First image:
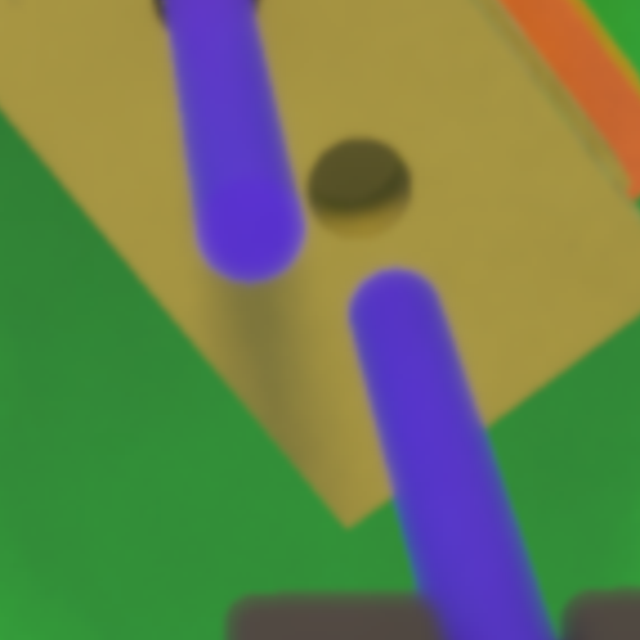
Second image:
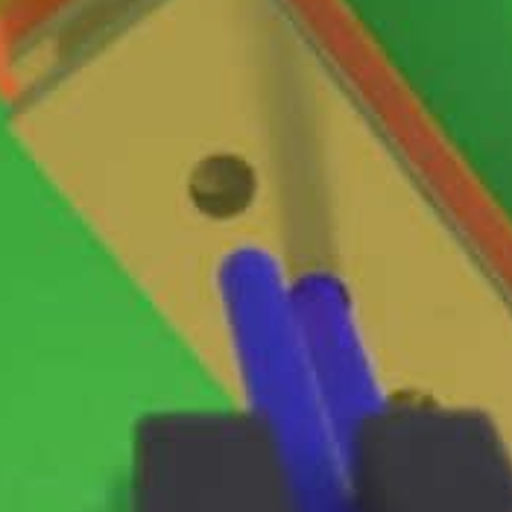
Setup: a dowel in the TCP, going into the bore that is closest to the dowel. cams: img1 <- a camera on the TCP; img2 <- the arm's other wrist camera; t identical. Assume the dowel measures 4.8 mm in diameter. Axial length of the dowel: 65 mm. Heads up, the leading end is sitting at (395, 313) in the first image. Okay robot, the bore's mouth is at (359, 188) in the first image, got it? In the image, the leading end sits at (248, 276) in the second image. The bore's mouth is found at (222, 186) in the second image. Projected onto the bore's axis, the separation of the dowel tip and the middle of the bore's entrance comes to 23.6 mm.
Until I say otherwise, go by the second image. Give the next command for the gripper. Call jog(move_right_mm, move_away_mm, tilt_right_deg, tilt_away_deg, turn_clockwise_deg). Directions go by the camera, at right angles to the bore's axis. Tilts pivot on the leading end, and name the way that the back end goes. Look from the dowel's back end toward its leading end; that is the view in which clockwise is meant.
jog(0.0, -0.2, 0, 0, 0)
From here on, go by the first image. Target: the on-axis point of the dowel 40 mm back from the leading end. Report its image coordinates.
(487, 621)
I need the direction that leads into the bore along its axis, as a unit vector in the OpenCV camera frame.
[-0.02, -0.37, 0.93]
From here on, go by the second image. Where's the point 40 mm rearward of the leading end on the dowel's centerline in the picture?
(304, 478)
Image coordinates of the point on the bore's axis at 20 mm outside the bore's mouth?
(243, 259)
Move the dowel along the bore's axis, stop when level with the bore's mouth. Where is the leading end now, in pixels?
(223, 188)
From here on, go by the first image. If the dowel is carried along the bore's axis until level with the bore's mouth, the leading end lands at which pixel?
(357, 185)
